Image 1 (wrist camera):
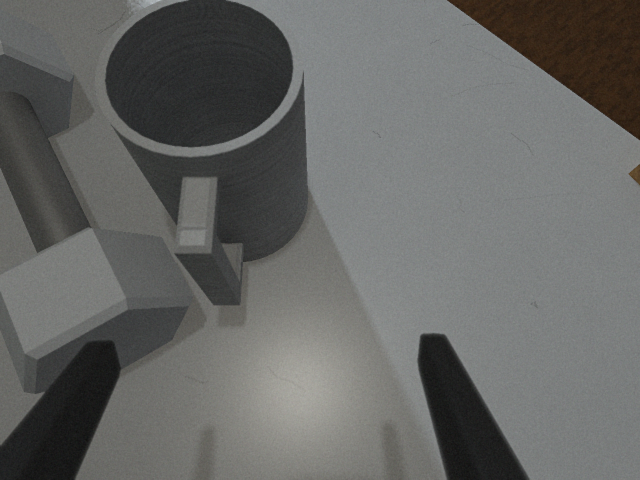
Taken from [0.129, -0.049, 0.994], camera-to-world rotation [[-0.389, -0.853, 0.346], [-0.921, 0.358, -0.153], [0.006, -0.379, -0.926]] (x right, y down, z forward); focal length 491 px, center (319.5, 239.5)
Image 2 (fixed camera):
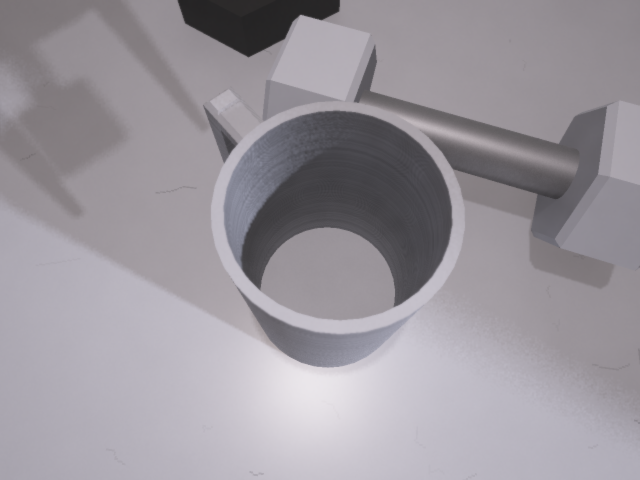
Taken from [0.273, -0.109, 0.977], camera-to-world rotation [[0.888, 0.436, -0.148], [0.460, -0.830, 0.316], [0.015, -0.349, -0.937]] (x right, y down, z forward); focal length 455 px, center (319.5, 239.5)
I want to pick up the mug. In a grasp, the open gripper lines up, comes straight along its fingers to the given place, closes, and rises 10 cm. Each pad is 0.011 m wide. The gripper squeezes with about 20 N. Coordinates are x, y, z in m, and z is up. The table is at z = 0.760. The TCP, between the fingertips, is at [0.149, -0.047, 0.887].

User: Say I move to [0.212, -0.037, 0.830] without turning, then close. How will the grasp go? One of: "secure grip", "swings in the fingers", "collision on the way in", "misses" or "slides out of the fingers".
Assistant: secure grip

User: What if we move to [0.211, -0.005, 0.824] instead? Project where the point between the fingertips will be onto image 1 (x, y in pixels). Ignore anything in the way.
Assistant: [118, 268]

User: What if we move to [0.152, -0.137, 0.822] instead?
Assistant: [511, 277]

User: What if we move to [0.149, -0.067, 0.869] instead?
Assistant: [351, 332]

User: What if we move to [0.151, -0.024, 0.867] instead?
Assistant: [188, 396]

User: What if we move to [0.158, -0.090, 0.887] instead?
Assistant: [427, 245]

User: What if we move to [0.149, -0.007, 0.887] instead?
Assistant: [88, 428]
